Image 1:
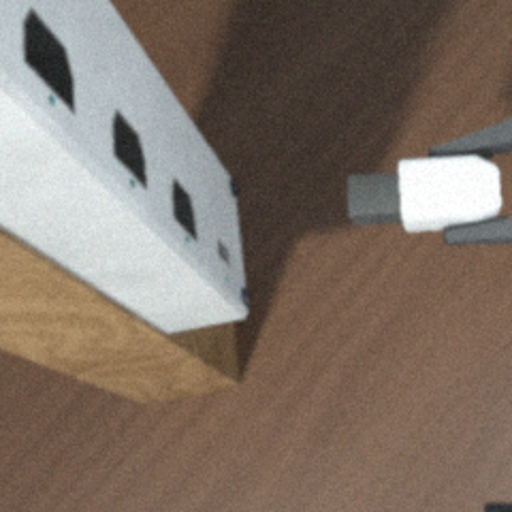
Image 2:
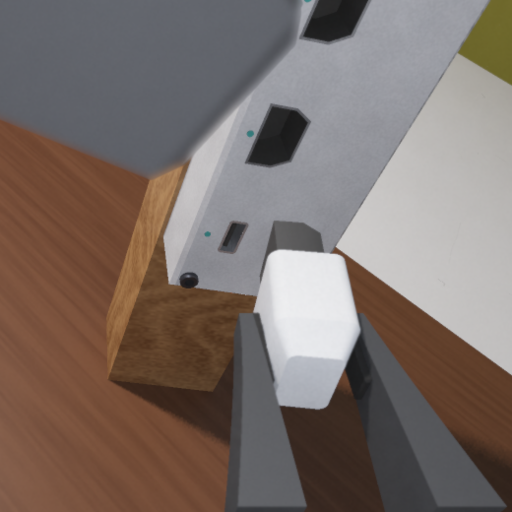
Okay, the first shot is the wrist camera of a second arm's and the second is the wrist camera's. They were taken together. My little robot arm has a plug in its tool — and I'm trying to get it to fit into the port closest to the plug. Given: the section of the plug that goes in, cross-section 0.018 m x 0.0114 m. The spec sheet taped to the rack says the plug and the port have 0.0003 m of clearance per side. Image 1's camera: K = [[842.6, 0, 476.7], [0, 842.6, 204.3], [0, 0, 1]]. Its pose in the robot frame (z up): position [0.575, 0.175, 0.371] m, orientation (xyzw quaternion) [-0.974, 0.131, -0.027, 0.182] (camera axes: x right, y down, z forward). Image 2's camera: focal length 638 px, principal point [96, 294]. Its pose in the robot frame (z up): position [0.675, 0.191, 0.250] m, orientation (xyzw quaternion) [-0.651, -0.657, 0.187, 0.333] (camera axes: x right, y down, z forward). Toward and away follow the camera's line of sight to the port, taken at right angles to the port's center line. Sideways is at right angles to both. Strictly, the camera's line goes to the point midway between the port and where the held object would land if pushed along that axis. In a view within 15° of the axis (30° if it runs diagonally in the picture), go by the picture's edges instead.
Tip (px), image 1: [351, 200]
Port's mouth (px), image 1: [184, 208]
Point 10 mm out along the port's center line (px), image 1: [221, 202]
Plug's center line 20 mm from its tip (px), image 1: [424, 195]
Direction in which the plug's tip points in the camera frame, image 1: [-1.00, 0.07, -0.05]
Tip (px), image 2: [290, 250]
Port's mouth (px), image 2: [279, 138]
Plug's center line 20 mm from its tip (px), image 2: [298, 310]
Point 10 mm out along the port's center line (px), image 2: [286, 158]
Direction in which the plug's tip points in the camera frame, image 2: [0.12, -0.71, 0.69]
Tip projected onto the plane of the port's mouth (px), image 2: [257, 148]
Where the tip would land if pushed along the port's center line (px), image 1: [190, 230]
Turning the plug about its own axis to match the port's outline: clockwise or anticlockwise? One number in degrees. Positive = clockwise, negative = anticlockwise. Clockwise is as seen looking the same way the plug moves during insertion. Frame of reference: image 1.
11
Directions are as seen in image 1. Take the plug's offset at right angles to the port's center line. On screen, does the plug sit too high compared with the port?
No
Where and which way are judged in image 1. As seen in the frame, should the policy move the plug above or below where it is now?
Above
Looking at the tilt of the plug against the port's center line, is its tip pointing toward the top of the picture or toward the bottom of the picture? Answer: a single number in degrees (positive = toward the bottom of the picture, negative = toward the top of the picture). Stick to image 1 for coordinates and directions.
-7
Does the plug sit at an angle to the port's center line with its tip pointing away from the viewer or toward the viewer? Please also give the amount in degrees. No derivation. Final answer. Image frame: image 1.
Away, 2 degrees
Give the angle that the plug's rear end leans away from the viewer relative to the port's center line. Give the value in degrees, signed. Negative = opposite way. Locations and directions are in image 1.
-2
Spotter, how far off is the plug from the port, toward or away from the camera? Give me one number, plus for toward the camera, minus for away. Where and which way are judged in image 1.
-2.2 mm
